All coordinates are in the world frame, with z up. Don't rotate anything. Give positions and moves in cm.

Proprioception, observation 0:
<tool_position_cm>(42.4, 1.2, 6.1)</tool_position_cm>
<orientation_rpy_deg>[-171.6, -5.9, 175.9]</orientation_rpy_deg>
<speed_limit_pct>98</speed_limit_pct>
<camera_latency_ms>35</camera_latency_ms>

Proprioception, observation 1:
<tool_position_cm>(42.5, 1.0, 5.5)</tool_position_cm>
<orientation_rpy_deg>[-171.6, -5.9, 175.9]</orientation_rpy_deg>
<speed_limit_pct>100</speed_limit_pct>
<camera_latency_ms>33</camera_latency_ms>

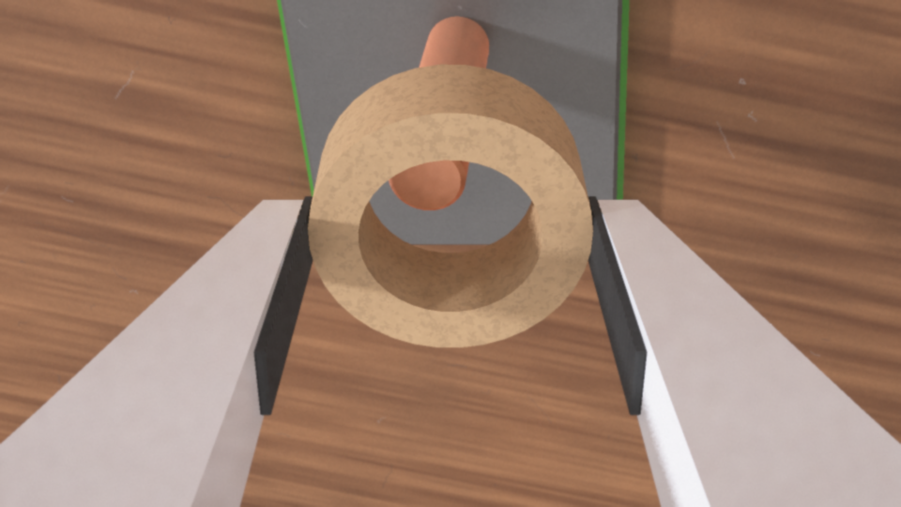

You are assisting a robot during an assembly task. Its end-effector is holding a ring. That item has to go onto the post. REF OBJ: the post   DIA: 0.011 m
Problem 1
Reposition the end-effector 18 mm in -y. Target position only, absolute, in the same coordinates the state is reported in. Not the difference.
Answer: (42.5, -0.8, 5.5)
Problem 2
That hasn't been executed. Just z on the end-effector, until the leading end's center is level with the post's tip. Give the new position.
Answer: (42.5, 1.0, 5.2)
